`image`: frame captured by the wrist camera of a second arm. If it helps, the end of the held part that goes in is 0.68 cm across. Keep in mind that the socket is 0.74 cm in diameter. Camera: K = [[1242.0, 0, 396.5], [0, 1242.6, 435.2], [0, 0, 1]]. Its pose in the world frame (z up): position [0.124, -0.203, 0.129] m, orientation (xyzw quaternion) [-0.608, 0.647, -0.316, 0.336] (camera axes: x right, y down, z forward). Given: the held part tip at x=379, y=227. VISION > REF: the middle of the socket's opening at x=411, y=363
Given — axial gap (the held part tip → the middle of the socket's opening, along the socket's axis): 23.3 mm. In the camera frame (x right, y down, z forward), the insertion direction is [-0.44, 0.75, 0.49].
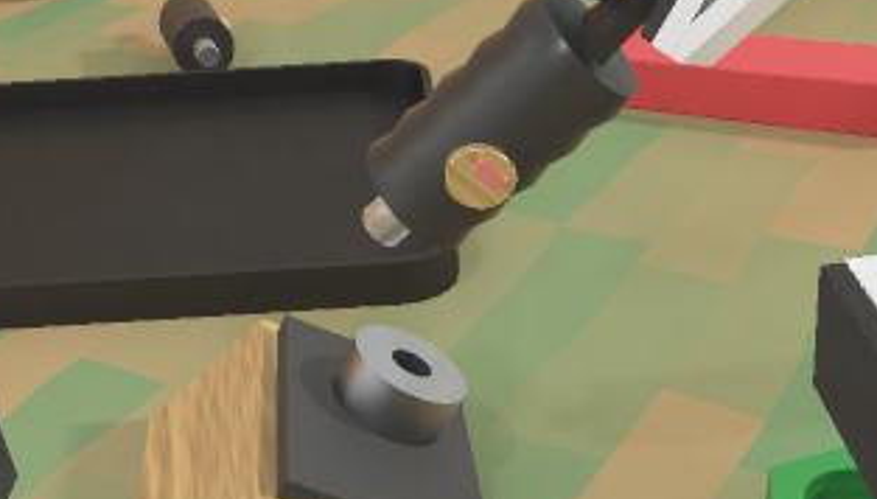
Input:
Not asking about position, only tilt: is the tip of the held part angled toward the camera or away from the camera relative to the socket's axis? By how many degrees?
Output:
away, 9°
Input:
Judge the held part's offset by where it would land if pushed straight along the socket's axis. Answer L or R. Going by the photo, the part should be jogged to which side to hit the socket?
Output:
R
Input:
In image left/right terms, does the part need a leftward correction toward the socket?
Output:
No
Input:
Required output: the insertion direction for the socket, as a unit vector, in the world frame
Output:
[-0.02, 0.49, -0.87]
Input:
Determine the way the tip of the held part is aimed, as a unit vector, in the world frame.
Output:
[0.21, 0.69, -0.69]
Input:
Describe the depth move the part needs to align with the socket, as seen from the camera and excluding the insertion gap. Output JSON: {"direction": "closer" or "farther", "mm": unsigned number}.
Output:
{"direction": "farther", "mm": 14}
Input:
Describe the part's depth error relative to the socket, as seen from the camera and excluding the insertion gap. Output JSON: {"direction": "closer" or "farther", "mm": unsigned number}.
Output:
{"direction": "closer", "mm": 14}
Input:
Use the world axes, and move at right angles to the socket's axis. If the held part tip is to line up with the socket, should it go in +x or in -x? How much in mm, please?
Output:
+x, 10 mm
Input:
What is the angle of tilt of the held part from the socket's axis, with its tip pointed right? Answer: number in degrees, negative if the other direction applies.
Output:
-18
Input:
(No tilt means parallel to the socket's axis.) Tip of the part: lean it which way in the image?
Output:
Right
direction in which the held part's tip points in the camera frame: [-0.66, 0.49, 0.57]
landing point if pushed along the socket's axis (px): x=313, y=354
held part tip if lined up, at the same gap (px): x=479, y=246
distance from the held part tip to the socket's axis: 20 mm
